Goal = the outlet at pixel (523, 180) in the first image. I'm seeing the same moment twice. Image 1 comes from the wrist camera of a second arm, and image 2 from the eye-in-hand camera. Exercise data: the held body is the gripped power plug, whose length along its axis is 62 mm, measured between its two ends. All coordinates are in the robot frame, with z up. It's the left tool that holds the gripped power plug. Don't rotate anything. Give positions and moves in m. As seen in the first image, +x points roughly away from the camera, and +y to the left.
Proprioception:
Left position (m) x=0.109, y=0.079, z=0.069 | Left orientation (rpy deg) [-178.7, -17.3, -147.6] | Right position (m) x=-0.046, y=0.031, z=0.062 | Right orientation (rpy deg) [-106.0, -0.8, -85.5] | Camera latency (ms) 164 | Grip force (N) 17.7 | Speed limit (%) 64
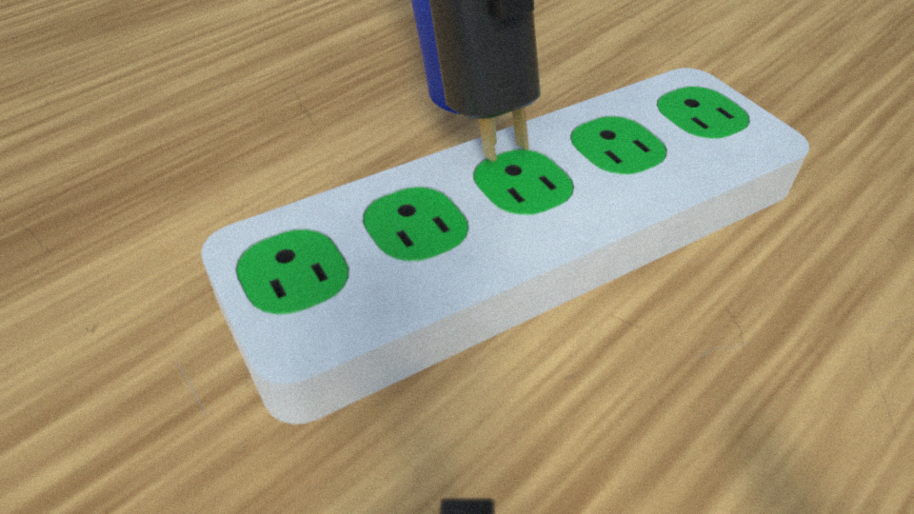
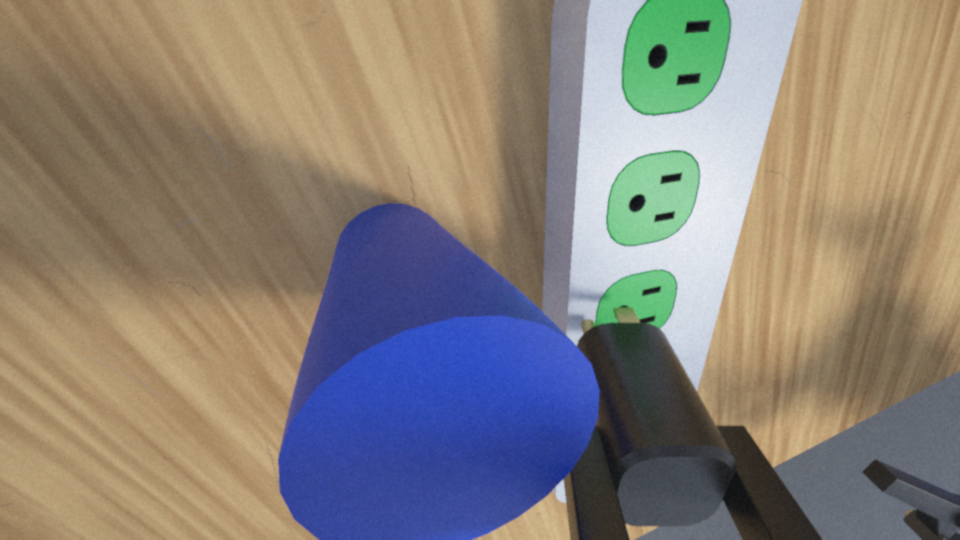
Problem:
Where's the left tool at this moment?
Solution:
x=0.109, y=0.079, z=0.069
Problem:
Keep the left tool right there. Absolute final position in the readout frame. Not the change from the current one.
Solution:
x=0.109, y=0.079, z=0.069
